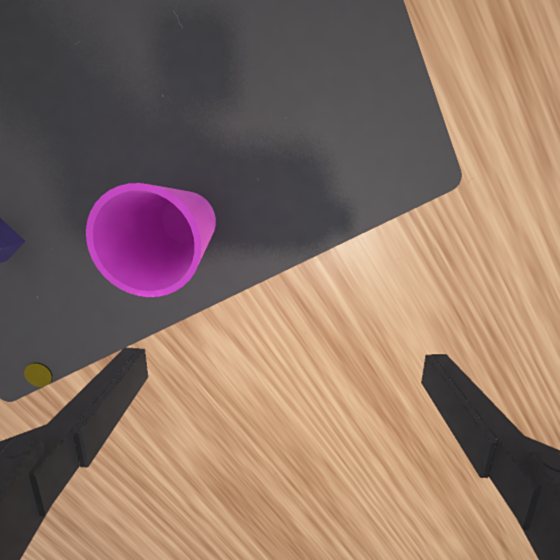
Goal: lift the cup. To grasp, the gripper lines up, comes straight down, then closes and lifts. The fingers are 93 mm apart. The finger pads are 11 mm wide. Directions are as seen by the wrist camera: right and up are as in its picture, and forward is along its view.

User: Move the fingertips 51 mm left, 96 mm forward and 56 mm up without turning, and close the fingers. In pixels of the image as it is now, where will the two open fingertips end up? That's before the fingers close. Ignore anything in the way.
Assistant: (122, 234) and (274, 236)

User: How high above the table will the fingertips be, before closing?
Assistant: 52 mm

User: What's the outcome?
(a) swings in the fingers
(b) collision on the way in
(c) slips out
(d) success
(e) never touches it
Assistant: b
